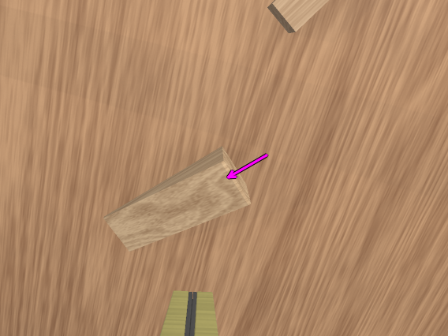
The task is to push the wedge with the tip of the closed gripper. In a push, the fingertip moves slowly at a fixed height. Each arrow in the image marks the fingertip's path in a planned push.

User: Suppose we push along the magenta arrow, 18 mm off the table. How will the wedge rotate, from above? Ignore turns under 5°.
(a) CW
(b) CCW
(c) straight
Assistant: c
